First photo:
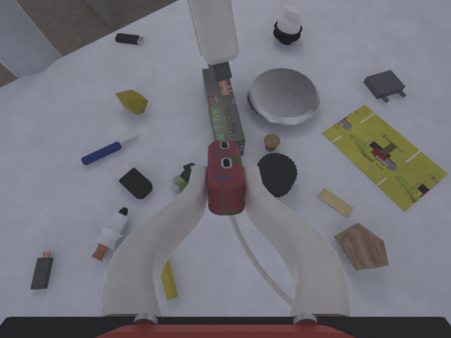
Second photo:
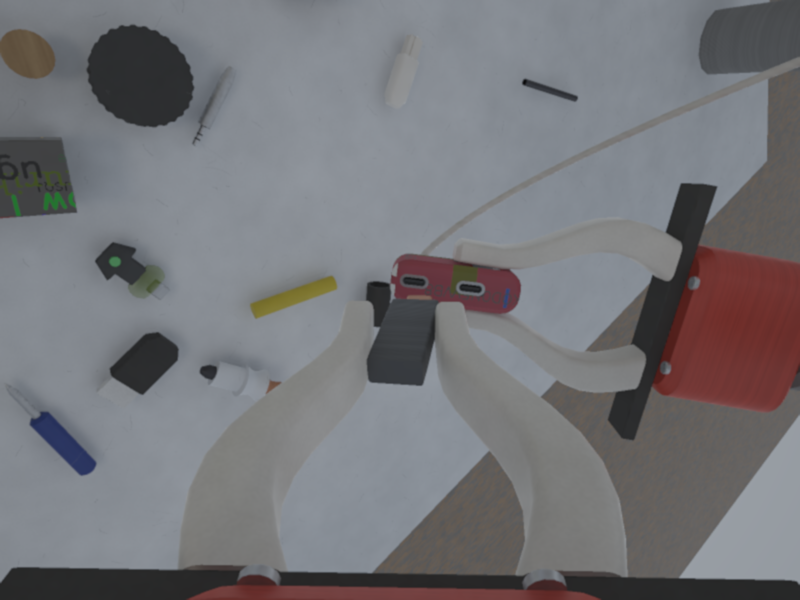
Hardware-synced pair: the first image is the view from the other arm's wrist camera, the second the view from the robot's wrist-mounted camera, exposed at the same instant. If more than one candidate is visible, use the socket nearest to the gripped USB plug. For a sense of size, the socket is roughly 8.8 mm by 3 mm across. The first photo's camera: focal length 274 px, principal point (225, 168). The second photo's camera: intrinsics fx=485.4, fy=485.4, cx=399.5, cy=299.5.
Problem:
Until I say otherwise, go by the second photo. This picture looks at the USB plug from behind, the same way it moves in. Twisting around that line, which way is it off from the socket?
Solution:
Counterclockwise.
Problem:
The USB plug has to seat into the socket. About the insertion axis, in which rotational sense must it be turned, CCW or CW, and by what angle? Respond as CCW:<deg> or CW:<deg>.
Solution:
CW:10
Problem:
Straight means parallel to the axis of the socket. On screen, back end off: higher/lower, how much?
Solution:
Lower, 14°
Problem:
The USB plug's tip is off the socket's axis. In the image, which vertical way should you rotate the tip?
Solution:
Down
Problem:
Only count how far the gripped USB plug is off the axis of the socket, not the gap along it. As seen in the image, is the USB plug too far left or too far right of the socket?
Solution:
Too far right
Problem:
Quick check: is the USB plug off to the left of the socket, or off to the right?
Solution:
It's off to the right.
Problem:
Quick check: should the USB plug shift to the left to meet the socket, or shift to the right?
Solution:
It should shift to the left.
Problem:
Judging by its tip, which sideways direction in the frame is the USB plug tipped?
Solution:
Right
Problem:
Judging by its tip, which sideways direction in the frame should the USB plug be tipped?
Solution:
Left
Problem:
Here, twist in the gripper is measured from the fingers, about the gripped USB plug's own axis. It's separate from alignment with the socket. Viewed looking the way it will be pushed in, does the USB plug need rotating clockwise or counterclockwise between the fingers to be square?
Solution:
clockwise
